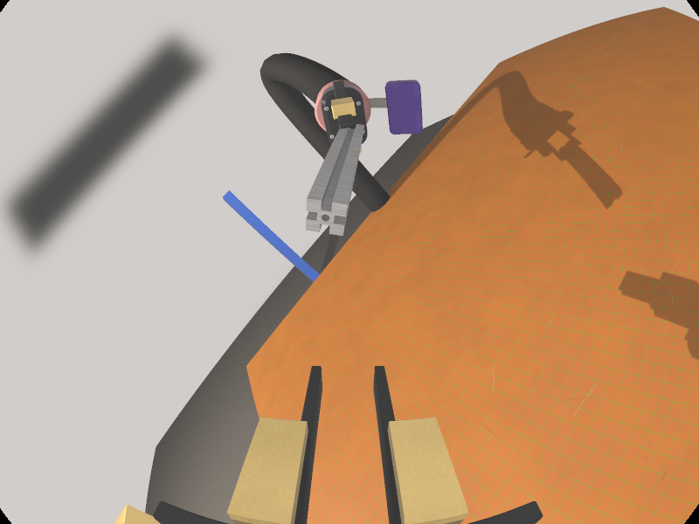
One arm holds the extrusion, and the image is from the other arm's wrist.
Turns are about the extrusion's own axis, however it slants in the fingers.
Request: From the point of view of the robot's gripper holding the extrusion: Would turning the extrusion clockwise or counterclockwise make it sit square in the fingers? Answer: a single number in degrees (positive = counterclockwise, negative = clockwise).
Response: -16
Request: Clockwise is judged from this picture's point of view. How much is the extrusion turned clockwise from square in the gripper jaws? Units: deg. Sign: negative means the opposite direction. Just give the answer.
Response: 16
